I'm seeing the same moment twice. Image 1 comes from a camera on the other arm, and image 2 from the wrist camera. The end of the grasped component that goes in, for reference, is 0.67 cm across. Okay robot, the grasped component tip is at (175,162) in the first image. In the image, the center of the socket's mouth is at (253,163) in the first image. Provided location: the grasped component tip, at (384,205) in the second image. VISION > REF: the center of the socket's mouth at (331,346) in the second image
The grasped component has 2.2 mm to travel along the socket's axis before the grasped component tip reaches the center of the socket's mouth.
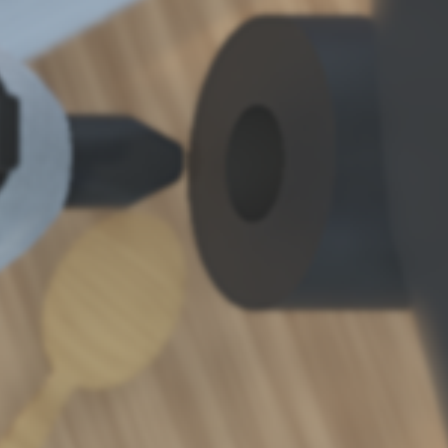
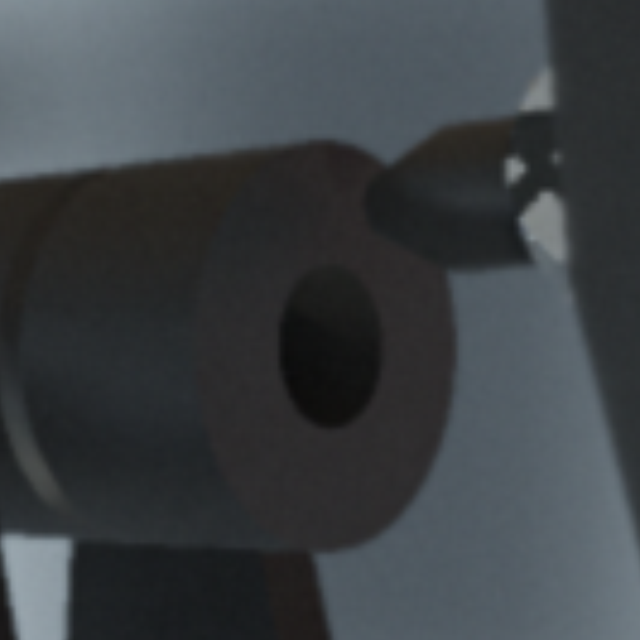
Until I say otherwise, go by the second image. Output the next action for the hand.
Shift the grasped component 6.2 mm down in the image and 1.1 mm closer to the camera. Then slide it straight in.
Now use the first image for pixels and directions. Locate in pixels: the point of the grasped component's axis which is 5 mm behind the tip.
(104,162)
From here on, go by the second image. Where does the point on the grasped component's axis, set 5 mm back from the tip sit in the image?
(487,195)
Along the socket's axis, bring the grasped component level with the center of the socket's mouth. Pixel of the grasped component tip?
(340,209)
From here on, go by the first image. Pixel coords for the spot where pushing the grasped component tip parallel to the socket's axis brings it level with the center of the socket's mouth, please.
(207,162)
